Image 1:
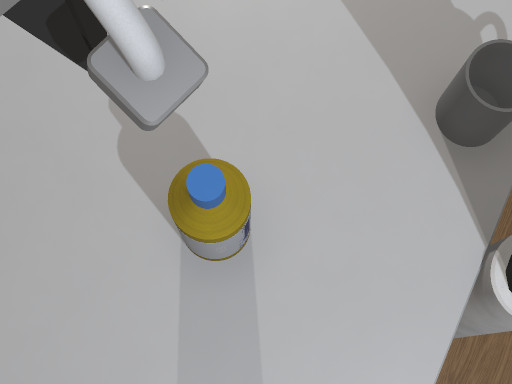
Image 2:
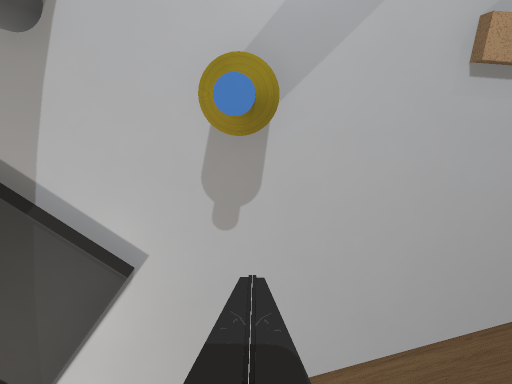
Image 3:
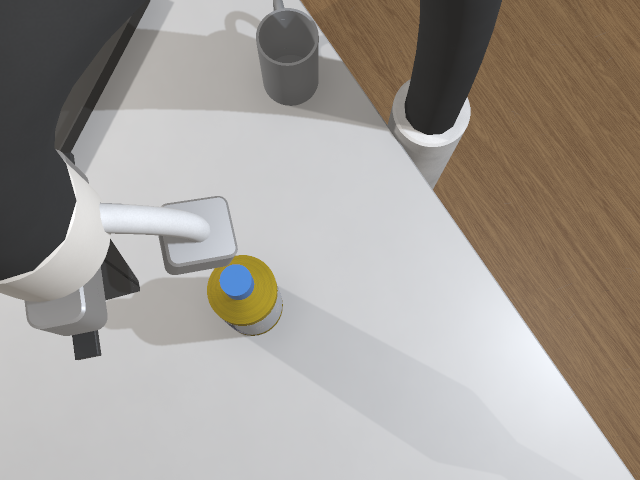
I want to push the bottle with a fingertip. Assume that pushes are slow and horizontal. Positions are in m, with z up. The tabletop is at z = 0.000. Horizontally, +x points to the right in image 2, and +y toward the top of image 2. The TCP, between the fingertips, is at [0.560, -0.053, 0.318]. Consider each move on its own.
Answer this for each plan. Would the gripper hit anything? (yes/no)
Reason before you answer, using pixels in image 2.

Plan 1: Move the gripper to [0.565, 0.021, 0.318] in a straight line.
Path of the gripper's tip: [251, 292] to [269, 35]
Height above the table: 0.318 m to 0.318 m
Nothing is in the way.
Answer: no

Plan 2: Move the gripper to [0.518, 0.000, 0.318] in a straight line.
Path of the gripper's tip: [251, 292] to [96, 118]
Height above the table: 0.318 m to 0.318 m
Nothing is in the way.
Answer: no

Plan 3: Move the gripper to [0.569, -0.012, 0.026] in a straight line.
Path of the gripper's tip: [251, 292] to [264, 114]
Height above the table: 0.318 m to 0.026 m
After 0.195 m, a finger hits the bottle at [259, 129].
Answer: yes

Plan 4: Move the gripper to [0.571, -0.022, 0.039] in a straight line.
Path of the gripper's tip: [251, 292] to [267, 124]
Height above the table: 0.318 m to 0.039 m
After 0.221 m, a finger hits the bottle at [256, 131].
Answer: yes

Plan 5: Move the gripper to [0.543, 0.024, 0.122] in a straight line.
Path of the gripper's tip: [251, 292] to [235, 74]
Height above the table: 0.318 m to 0.122 m
After 0.148 m, a finger hits the bottle at [238, 114].
Answer: yes
